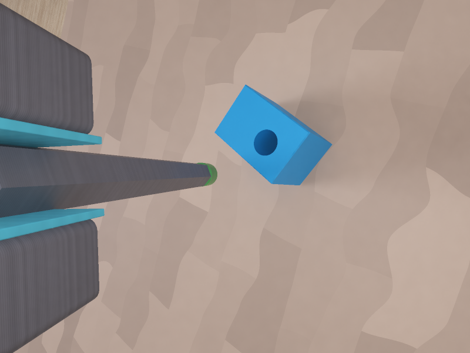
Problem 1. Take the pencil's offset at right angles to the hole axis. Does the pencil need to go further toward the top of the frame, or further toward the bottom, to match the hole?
Further toward the top

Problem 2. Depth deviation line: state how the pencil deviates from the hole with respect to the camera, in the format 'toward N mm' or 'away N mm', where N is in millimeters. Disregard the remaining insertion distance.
away 24.4 mm

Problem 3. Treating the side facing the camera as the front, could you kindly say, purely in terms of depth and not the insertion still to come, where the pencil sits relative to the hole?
Behind it

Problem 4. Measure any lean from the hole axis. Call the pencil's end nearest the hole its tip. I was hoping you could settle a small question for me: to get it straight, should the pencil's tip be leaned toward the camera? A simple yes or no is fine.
Yes
